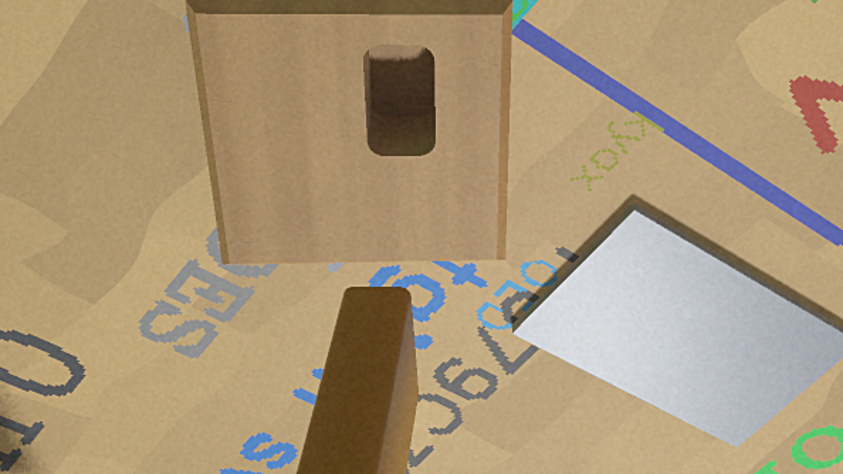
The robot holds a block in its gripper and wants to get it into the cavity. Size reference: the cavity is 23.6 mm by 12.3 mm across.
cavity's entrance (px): (400, 102)
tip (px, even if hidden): (382, 342)
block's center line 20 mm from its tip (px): (359, 456)
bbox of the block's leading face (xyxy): [348, 287, 415, 394]
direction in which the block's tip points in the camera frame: [0.00, -0.50, 0.87]
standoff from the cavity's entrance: 60.6 mm
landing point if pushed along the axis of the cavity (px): (399, 95)
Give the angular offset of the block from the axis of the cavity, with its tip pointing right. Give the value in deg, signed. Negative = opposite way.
5
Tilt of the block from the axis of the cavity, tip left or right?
right
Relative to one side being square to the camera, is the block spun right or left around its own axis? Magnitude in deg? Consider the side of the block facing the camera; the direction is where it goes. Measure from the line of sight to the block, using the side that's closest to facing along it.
left, 13°
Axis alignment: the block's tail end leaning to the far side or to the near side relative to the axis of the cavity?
near side
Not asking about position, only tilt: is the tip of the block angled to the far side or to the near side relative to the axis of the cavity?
far side
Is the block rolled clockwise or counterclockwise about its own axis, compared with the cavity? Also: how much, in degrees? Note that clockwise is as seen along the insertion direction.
counterclockwise, 3°
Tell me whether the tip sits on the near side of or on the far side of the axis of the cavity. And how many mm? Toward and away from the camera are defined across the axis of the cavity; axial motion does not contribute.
near side, 1.4 mm
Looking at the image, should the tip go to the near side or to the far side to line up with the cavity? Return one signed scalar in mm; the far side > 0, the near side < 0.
1.4
